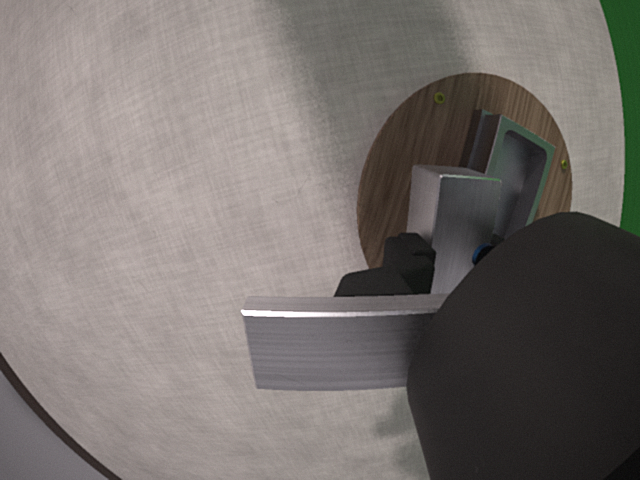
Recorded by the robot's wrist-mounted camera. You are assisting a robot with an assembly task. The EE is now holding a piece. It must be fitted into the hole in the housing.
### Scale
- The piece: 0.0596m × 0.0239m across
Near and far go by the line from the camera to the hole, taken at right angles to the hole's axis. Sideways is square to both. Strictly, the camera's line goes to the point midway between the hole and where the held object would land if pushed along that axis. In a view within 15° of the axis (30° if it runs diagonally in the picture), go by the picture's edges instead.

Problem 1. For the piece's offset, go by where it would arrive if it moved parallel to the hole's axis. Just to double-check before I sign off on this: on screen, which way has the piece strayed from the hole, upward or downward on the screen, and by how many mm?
Downward, 29 mm
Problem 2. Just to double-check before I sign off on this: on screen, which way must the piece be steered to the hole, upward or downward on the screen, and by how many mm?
Upward, 29 mm
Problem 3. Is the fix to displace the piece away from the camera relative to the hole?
Yes
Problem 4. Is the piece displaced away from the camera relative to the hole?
No
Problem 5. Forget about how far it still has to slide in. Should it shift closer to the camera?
No
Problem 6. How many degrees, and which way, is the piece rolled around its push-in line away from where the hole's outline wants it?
14° counterclockwise.
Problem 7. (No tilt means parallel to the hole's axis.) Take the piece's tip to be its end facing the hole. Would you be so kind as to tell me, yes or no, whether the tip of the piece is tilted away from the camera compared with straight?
No
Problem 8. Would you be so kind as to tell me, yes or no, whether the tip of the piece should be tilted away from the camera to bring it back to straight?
Yes
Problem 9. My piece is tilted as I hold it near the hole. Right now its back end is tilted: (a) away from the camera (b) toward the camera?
a
